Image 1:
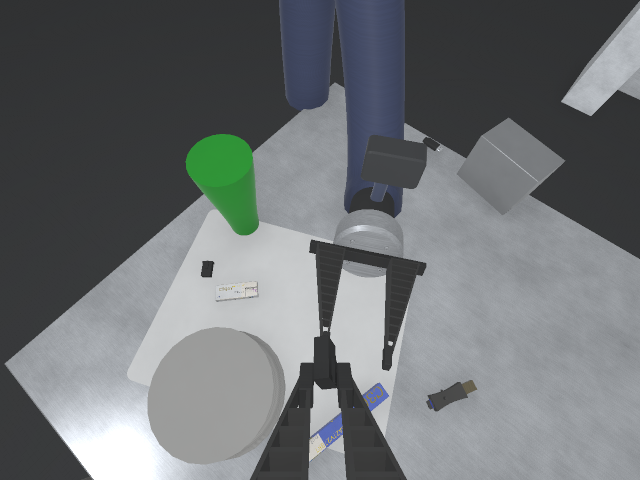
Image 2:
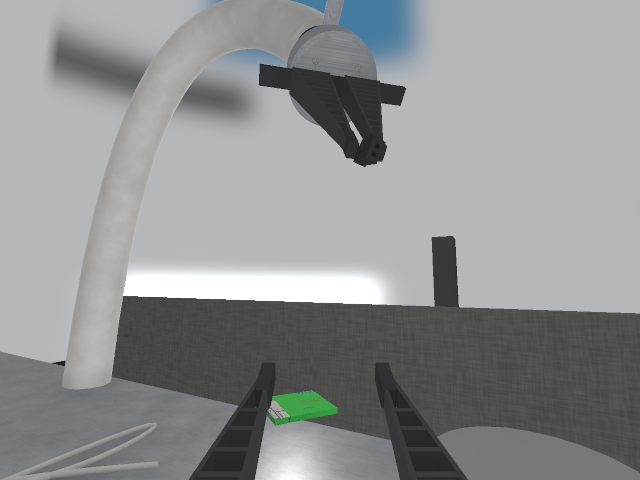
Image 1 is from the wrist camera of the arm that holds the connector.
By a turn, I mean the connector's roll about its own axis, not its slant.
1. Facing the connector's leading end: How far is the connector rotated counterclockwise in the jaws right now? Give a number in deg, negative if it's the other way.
-18
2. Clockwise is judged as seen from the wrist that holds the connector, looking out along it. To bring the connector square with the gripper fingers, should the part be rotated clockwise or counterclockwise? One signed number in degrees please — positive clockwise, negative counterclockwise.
18
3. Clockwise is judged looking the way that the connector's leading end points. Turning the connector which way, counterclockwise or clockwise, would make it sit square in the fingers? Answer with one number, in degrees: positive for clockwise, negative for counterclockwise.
18
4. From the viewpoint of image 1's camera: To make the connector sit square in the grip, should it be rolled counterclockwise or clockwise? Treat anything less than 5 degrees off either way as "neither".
Clockwise
